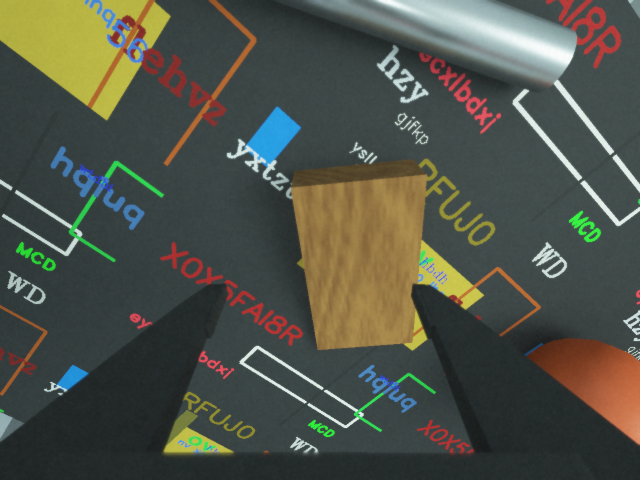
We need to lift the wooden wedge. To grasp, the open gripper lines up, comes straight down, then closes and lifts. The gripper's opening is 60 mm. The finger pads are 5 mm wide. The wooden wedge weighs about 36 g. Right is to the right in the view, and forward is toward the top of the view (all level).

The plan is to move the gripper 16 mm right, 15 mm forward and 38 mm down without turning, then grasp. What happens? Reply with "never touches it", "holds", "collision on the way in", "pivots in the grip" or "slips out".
holds
